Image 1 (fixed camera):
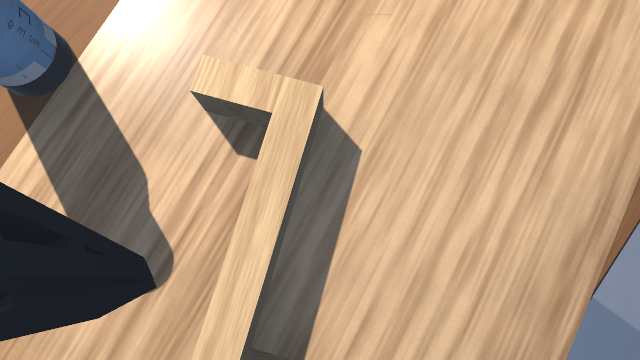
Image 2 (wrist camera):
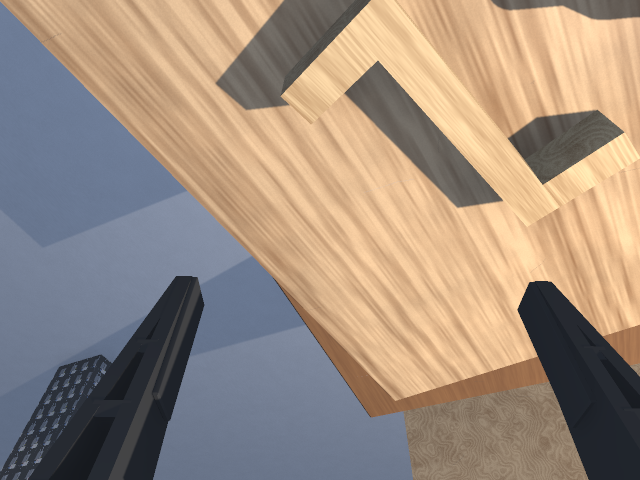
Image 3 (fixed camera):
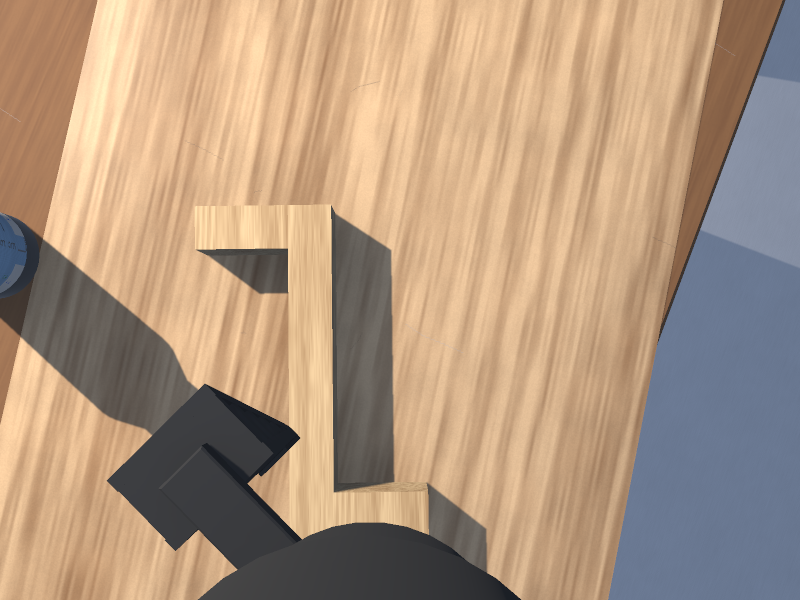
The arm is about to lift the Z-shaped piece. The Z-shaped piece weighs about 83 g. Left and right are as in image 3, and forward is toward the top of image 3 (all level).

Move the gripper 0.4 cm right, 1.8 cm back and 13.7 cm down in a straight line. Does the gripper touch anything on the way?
Yes.
